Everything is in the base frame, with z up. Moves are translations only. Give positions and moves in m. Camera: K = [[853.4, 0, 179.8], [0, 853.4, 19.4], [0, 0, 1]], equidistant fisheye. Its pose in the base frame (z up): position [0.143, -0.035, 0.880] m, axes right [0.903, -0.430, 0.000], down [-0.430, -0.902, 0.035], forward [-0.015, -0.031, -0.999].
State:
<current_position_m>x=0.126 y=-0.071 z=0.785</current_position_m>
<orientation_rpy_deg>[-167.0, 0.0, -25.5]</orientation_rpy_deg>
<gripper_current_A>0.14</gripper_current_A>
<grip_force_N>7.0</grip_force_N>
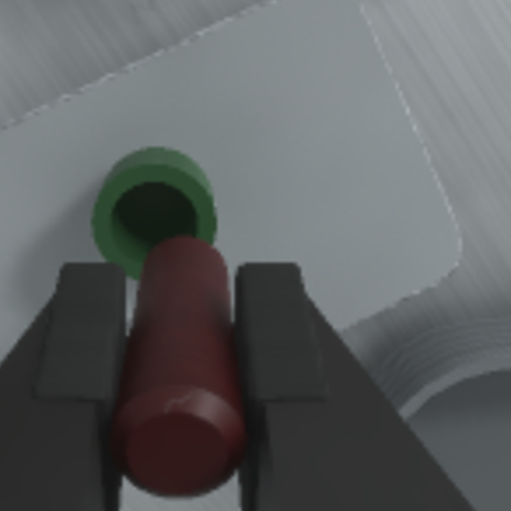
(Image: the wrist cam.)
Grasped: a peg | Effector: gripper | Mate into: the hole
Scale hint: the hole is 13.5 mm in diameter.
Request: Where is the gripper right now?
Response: x=0.126 y=-0.071 z=0.785

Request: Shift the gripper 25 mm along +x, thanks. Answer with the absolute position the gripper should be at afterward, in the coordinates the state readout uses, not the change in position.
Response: x=0.151 y=-0.071 z=0.785

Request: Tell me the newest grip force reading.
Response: 7.0 N

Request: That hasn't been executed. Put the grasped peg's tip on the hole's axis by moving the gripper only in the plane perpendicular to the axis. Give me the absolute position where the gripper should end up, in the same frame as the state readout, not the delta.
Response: x=0.124 y=-0.065 z=0.785
